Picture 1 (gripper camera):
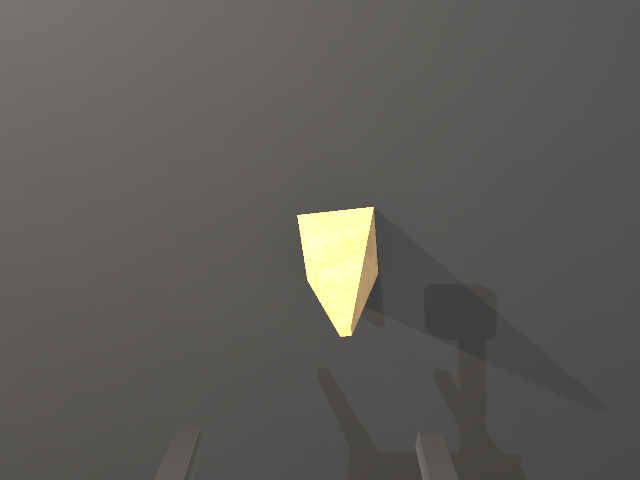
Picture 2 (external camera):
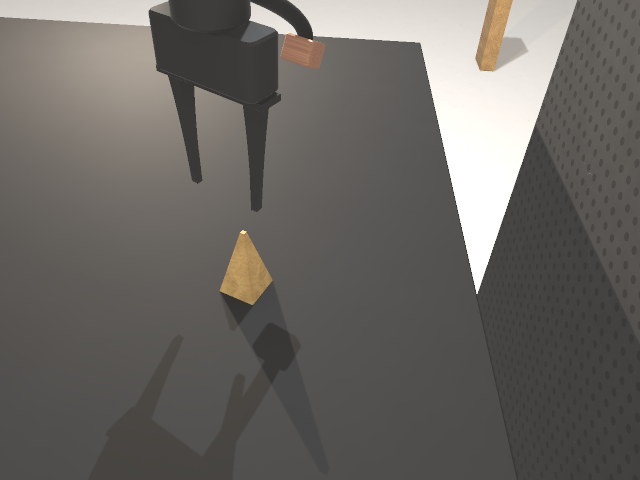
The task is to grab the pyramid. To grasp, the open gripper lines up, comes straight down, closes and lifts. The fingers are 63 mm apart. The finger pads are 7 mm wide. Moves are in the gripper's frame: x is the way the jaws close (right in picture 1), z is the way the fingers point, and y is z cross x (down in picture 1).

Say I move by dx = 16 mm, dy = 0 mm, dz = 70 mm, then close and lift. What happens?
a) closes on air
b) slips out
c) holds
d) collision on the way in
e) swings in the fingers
c
